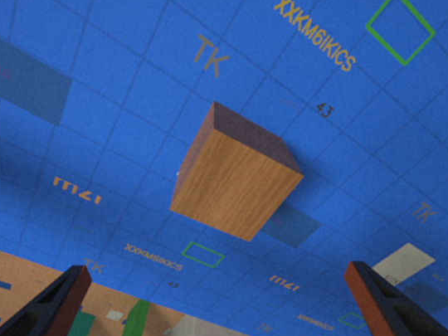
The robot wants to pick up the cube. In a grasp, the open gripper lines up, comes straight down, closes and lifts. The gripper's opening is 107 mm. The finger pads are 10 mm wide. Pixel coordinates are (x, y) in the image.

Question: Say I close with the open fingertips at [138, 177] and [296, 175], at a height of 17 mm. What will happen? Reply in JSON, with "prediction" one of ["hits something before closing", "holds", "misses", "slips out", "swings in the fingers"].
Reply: {"prediction": "holds"}
